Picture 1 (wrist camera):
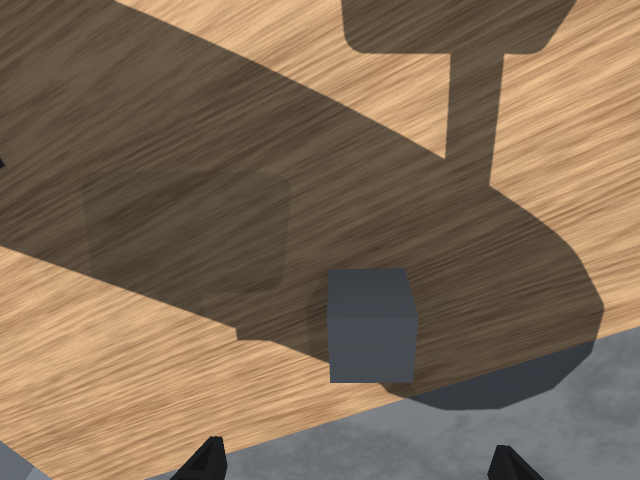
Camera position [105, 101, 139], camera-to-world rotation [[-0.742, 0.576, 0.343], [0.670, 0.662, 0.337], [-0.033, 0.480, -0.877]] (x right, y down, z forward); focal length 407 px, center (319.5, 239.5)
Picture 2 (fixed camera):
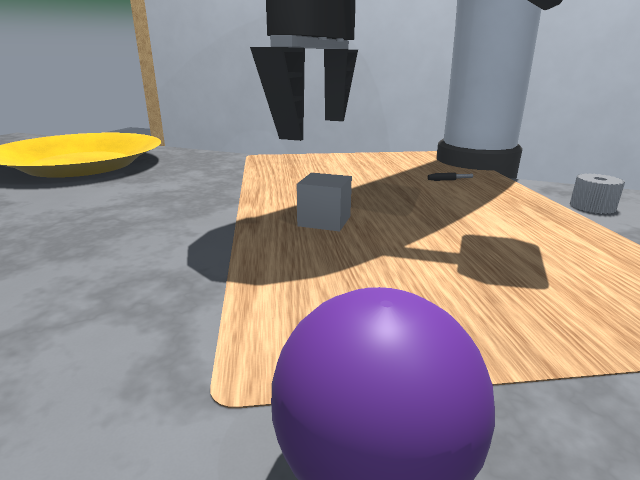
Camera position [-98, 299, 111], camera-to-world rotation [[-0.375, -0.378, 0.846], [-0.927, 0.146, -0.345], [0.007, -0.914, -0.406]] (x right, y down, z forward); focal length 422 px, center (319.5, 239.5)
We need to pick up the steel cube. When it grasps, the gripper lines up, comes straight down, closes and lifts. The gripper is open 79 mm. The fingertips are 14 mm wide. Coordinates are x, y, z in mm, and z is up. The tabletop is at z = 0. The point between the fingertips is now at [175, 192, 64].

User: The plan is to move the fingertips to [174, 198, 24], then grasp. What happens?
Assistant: It's held firmly, and lifts cleanly.
